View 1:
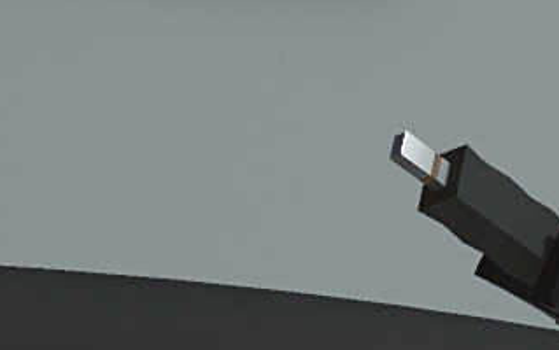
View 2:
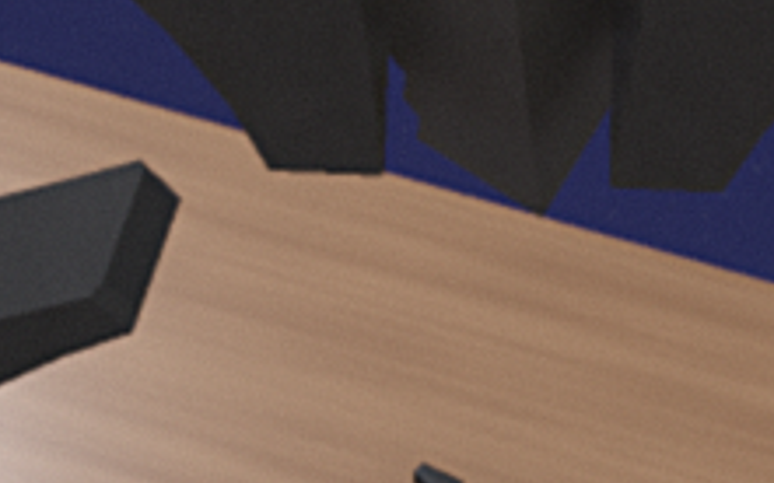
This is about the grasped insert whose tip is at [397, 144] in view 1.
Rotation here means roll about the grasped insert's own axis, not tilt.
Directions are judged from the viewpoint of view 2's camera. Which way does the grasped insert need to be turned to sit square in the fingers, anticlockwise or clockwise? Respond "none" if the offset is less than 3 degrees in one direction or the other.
anticlockwise

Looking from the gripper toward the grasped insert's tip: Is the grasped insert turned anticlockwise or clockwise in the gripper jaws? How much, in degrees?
30 degrees clockwise

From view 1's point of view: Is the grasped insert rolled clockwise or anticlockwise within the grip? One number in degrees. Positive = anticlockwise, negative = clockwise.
30

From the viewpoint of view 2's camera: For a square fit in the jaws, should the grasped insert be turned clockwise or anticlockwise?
anticlockwise
